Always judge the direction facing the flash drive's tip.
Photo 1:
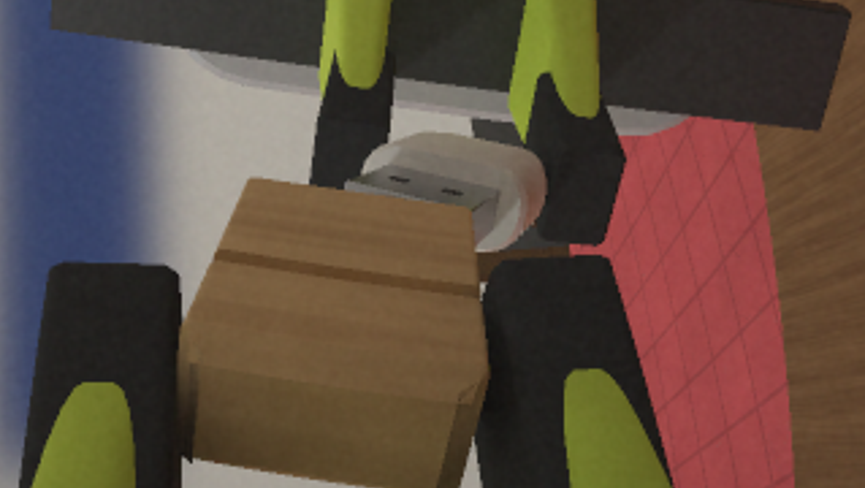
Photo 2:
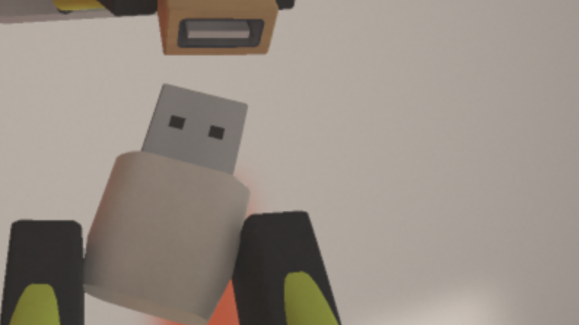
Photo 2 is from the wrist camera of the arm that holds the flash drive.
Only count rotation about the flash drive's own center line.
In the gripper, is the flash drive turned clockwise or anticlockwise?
Clockwise

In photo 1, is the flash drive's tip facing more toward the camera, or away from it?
Toward
